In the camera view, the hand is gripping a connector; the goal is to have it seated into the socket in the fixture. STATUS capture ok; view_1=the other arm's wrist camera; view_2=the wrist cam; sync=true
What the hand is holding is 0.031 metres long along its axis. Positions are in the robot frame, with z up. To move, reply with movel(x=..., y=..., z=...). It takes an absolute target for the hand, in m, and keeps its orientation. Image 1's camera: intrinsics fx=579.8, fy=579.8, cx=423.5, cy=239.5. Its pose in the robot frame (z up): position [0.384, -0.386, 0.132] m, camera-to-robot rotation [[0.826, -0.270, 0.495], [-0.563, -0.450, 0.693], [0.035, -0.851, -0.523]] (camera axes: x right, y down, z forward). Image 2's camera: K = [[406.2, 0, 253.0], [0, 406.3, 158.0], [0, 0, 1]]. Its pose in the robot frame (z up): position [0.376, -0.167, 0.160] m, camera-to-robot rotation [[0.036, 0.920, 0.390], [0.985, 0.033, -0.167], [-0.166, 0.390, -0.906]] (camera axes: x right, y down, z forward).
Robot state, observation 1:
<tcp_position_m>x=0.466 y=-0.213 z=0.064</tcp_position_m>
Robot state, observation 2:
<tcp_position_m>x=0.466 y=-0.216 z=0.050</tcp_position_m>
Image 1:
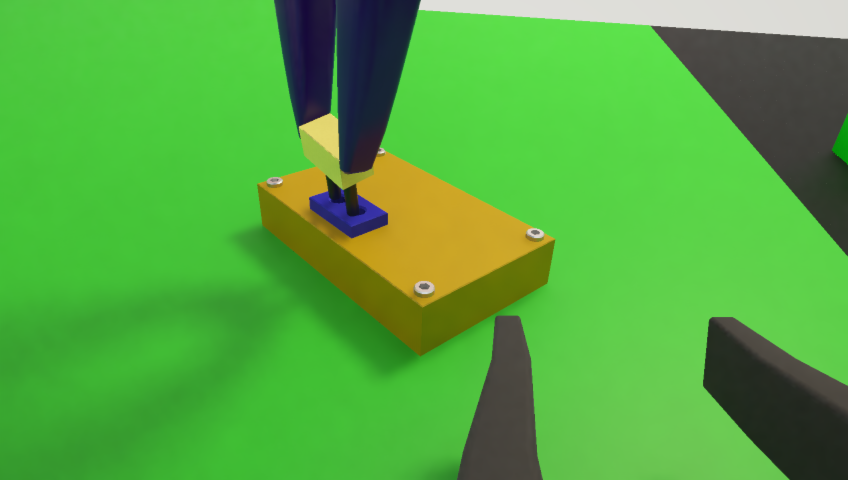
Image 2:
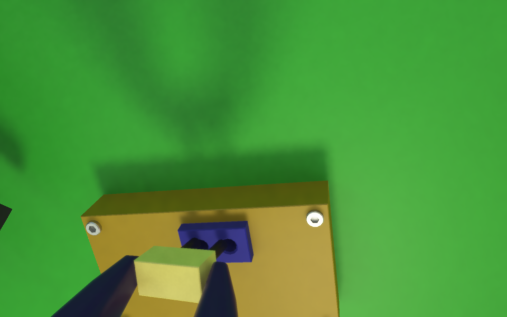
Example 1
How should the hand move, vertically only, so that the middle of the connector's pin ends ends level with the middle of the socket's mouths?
movel(x=0.466, y=-0.216, z=0.048)

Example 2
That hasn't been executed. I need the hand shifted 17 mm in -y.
movel(x=0.466, y=-0.233, z=0.050)

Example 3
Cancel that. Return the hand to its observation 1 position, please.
movel(x=0.466, y=-0.213, z=0.064)
